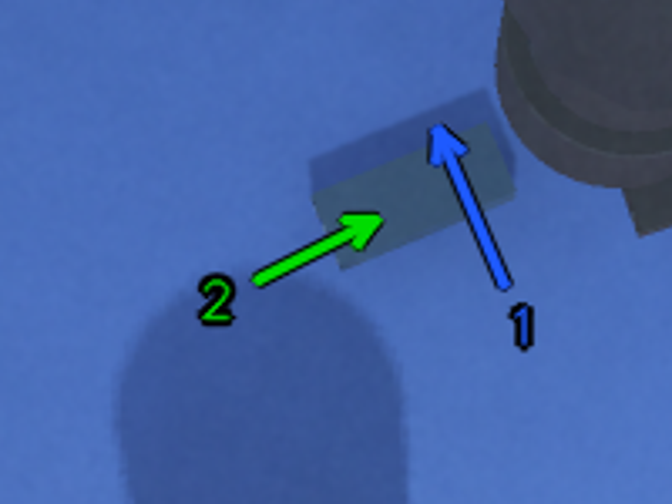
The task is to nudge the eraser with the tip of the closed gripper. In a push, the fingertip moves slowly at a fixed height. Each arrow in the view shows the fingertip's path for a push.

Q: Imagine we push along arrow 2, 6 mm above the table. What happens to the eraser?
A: It slides along with almost no turn.
